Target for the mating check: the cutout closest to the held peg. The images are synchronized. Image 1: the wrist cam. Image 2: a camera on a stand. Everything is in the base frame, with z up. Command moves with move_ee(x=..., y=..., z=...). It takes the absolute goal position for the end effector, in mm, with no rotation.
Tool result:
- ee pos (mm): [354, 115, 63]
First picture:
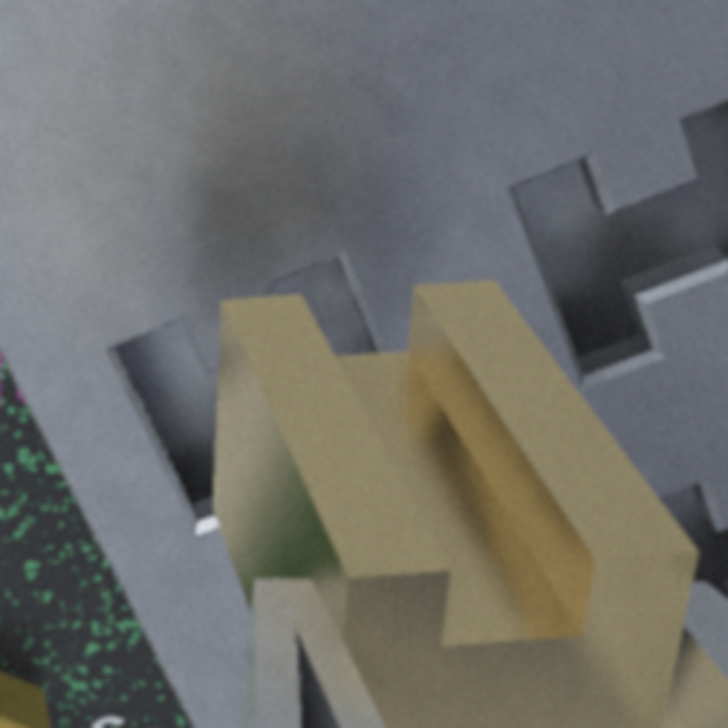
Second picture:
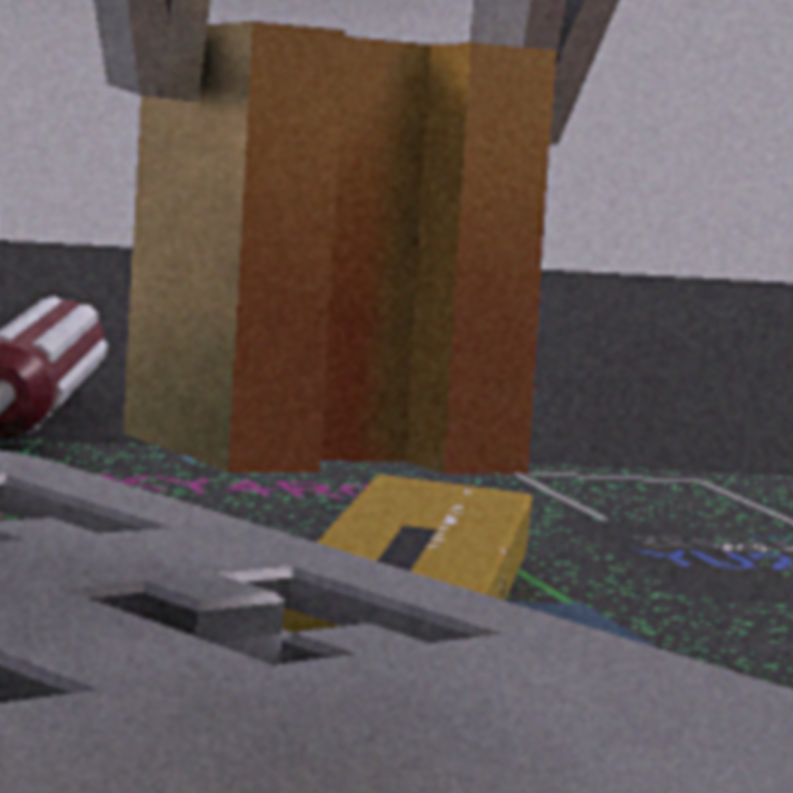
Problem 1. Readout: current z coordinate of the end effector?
63

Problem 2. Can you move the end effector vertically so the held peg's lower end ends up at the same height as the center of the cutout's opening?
move_ee(x=354, y=115, z=47)

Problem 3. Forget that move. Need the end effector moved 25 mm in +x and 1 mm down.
move_ee(x=379, y=115, z=62)
